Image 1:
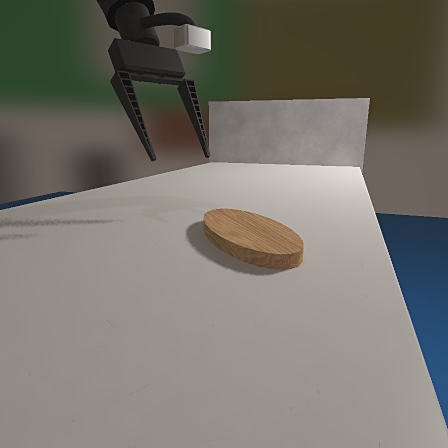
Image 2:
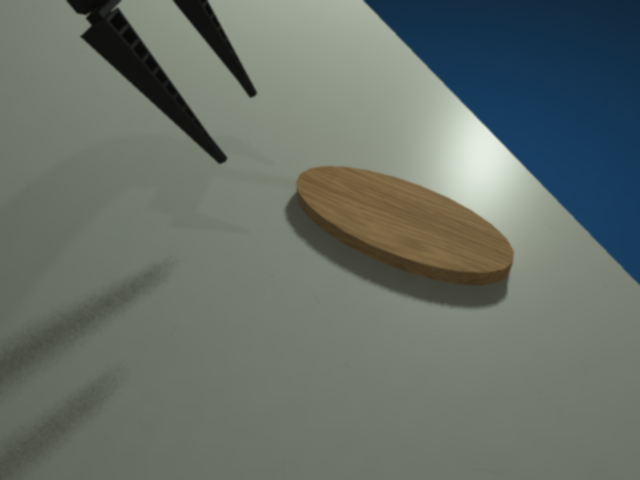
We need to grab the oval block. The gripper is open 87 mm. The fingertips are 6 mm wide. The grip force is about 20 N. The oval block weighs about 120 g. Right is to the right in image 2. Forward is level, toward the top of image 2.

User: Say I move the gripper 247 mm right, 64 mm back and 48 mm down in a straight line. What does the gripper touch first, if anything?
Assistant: Nothing
